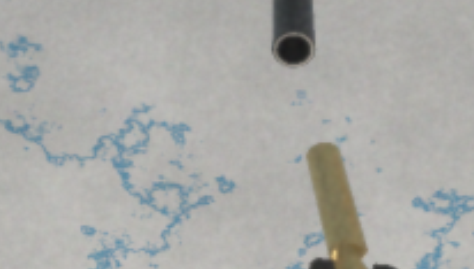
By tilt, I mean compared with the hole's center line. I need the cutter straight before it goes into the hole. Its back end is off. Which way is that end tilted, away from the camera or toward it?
Away from the camera.
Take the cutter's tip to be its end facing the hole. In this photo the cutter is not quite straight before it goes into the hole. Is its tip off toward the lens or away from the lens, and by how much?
Toward the lens, 3°
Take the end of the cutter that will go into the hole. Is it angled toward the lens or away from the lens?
Toward the lens
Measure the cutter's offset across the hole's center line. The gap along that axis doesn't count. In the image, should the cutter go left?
Yes
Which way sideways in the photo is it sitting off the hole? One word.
right
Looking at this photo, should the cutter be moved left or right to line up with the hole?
It should be moved left.
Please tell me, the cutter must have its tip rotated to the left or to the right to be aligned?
To the right.
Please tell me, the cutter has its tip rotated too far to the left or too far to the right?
Too far to the left.
